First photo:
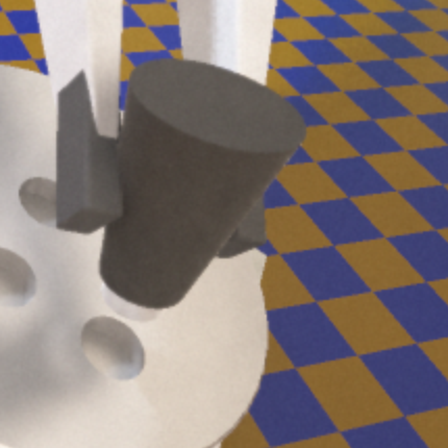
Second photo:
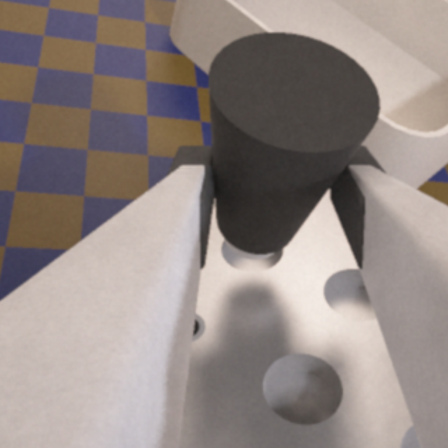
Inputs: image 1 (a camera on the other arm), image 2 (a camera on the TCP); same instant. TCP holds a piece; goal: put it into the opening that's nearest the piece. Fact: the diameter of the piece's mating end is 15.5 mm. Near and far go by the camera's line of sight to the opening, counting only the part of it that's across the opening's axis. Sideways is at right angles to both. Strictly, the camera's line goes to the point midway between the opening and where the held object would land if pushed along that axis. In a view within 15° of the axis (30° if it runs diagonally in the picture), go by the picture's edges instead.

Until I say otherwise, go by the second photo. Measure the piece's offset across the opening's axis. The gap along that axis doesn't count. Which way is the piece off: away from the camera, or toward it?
toward
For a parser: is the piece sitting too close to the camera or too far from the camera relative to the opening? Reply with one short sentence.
It is too close to the camera.
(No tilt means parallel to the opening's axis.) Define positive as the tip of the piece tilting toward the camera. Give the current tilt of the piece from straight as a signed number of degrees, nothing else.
-13
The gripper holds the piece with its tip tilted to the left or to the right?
The tip is tilted to the left.
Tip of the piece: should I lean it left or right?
Right.
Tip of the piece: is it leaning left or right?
Left.
